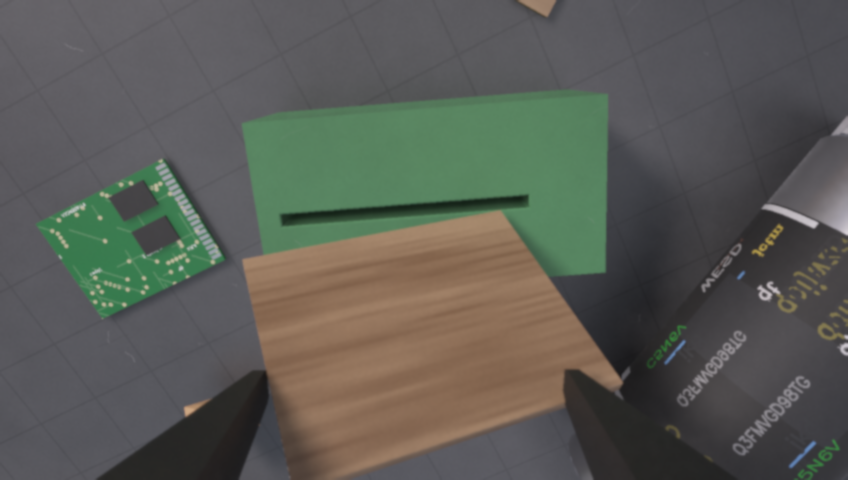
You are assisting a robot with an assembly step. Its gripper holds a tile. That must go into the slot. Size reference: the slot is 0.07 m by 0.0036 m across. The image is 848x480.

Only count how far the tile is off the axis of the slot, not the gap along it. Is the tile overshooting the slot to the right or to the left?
left
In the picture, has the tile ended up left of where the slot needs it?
Yes
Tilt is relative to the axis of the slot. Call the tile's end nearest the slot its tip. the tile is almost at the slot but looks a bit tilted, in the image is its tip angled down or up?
its tip is angled up.
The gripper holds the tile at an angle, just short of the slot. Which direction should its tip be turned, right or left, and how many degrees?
Right, 21 degrees
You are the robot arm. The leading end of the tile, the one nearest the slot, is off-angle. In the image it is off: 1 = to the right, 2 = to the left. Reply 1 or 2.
2
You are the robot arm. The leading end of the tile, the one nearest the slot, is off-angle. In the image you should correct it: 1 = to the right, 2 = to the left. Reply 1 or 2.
1
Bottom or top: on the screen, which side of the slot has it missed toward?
bottom
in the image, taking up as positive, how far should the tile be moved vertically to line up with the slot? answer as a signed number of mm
+3.1 mm
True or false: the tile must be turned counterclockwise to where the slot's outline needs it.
True
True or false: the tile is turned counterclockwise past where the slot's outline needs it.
False
